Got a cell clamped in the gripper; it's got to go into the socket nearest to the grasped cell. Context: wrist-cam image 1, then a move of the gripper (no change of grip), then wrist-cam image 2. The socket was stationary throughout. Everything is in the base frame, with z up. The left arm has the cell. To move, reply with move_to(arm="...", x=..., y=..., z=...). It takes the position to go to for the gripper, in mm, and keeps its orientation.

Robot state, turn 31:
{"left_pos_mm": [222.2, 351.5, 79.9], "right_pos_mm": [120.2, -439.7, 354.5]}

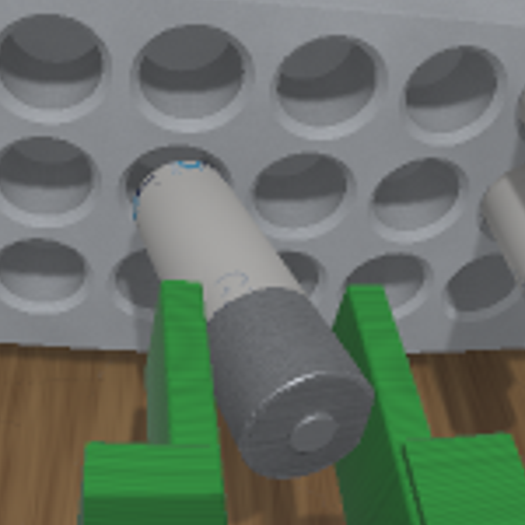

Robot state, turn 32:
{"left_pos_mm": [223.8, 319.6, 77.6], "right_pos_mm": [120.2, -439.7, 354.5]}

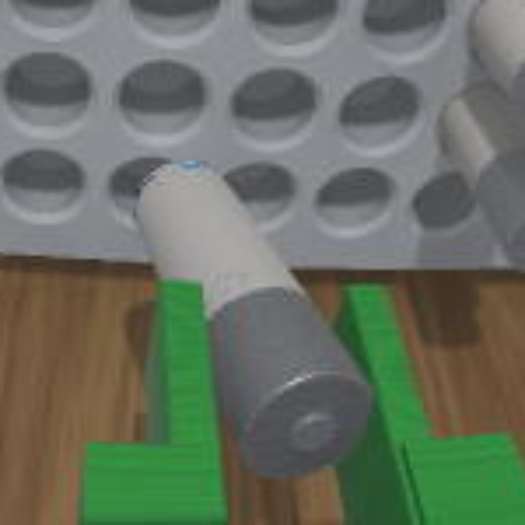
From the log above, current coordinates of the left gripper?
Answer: [223.8, 319.6, 77.6]
